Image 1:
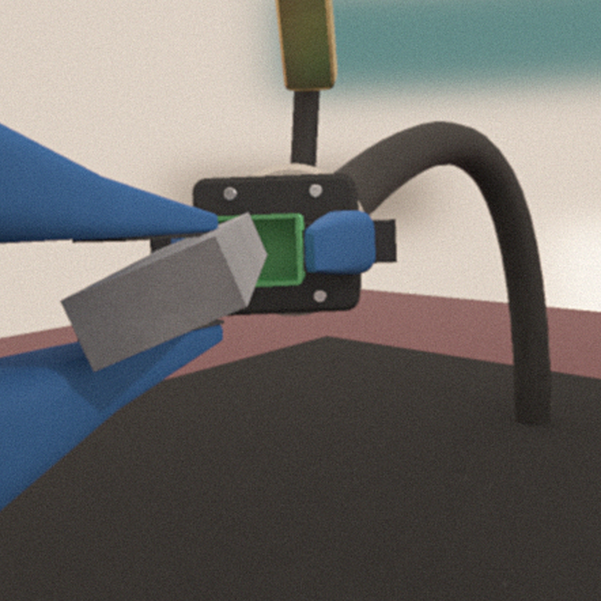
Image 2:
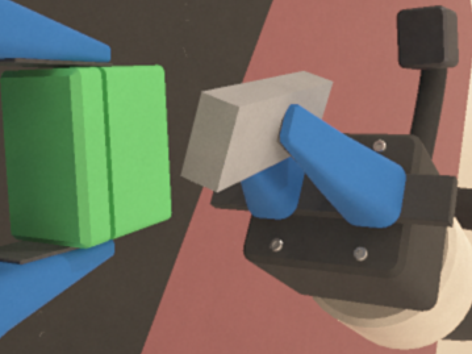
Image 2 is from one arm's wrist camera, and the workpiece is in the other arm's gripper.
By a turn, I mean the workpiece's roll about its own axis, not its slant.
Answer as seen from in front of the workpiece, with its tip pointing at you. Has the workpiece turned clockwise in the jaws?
Yes
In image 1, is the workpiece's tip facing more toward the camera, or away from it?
Away
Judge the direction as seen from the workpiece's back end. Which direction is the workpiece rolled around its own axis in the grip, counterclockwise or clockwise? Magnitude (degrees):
Counterclockwise, 20.7°
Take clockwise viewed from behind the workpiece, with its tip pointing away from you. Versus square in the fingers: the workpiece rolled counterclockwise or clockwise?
Counterclockwise
